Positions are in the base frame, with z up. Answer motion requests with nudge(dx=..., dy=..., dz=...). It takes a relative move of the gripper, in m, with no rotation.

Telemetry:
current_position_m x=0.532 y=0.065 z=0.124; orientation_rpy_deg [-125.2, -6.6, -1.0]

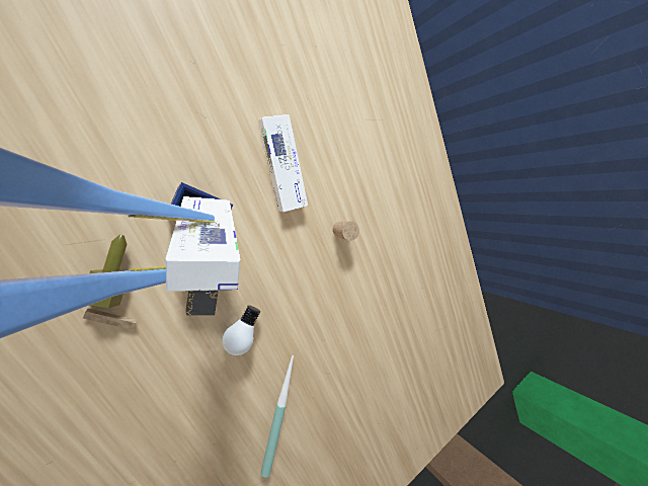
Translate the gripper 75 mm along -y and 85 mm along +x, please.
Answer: nudge(dx=0.085, dy=-0.075, dz=0.000)
